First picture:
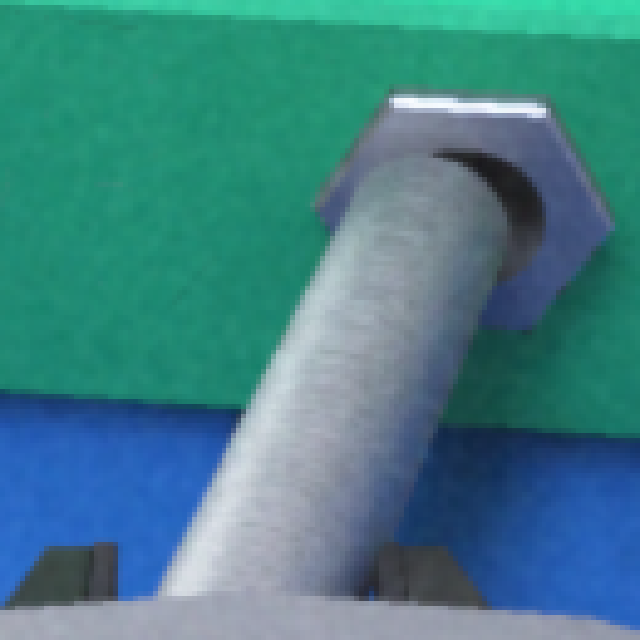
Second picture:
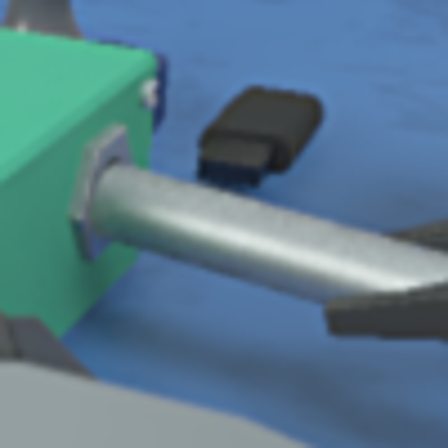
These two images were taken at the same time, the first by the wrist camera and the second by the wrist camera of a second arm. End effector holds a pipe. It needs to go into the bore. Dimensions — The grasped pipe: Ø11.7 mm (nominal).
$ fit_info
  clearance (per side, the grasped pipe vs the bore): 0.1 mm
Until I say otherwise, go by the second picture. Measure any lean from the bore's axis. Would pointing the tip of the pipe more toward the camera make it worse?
No
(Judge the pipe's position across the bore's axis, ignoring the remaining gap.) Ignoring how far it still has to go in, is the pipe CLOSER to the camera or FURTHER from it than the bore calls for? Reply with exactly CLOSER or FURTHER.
CLOSER
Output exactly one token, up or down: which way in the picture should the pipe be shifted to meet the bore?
up
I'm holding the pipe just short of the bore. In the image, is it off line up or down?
down
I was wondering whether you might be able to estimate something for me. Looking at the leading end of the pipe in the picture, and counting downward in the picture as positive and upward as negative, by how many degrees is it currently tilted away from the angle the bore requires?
-4.5°
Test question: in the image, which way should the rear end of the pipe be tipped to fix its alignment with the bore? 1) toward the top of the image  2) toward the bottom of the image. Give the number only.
1
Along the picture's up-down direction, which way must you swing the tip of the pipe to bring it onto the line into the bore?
Downward
